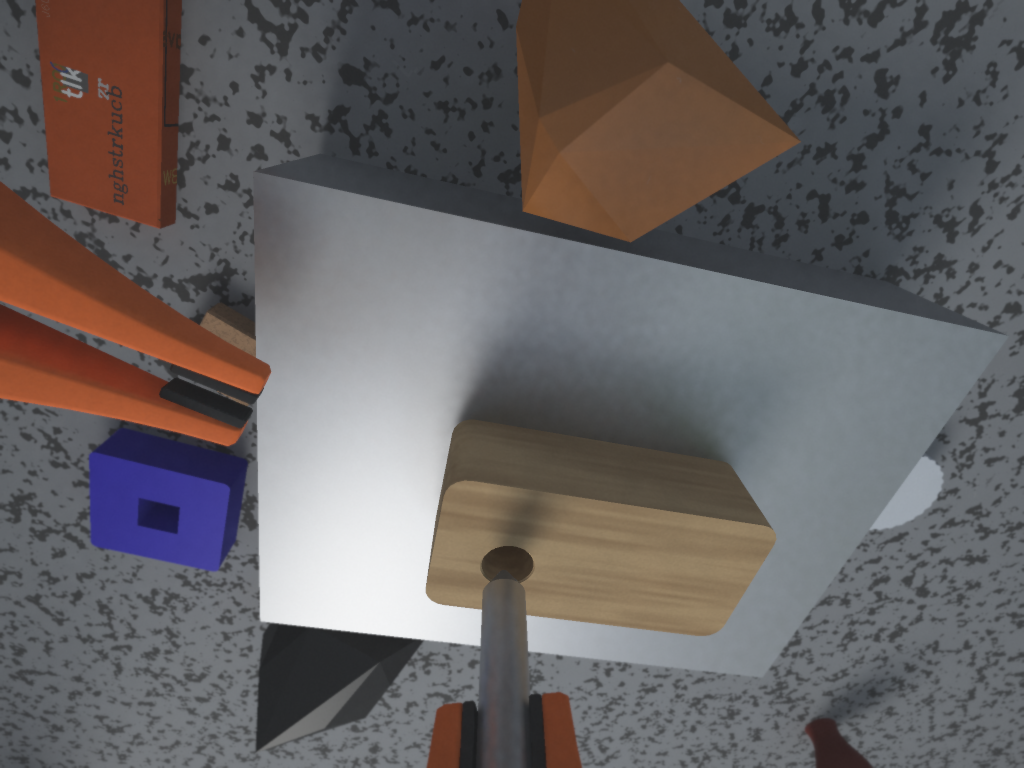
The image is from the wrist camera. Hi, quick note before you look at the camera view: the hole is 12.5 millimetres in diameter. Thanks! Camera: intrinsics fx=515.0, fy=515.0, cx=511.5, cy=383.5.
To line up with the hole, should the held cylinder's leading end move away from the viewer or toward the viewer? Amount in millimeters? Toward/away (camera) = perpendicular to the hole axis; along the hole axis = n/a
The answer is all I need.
0 mm
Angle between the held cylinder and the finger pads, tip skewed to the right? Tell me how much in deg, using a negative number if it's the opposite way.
1
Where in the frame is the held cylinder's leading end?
(503, 573)
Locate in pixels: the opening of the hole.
(507, 566)
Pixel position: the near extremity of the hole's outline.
(507, 547)
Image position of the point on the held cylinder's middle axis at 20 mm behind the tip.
(504, 652)
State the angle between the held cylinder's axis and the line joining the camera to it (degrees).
48°
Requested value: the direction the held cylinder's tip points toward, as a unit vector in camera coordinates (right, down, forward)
[-0.02, -0.47, 0.88]
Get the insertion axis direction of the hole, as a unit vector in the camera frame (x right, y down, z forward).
[-0.03, -0.47, 0.88]
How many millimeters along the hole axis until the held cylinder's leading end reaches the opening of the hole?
2 mm
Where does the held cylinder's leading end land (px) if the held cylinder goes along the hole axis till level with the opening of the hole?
(503, 566)
